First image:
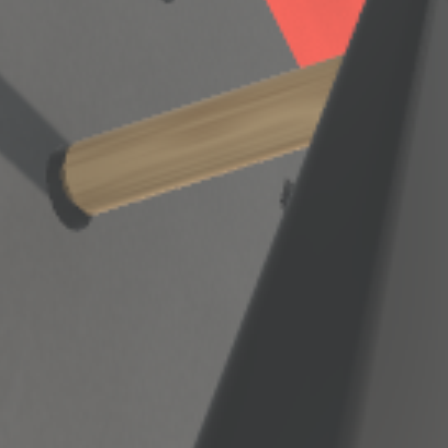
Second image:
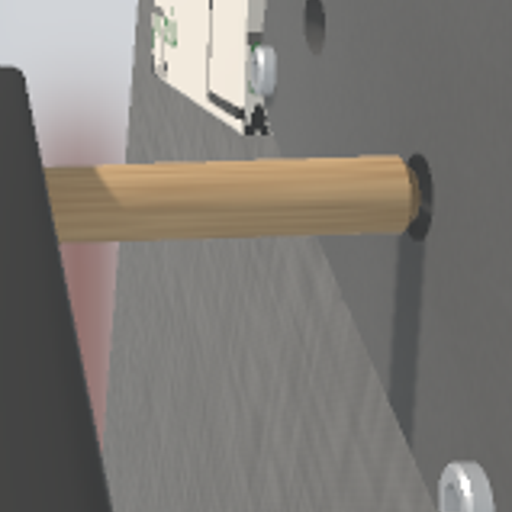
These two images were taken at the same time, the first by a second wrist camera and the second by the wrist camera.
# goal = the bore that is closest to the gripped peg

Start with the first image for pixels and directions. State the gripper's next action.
It's lined up and straight, so slide it straight in.
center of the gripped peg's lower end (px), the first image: (75, 181)
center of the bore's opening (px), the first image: (70, 188)
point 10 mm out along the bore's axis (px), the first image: (192, 153)
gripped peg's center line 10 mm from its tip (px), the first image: (193, 143)
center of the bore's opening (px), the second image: (417, 197)
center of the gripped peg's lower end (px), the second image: (411, 193)
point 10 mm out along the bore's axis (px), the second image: (279, 196)
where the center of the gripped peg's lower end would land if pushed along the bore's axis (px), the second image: (414, 193)
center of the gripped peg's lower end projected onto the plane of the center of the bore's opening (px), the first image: (72, 182)
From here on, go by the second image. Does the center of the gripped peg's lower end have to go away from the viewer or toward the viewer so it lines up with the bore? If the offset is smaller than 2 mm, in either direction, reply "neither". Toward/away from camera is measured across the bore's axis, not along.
neither
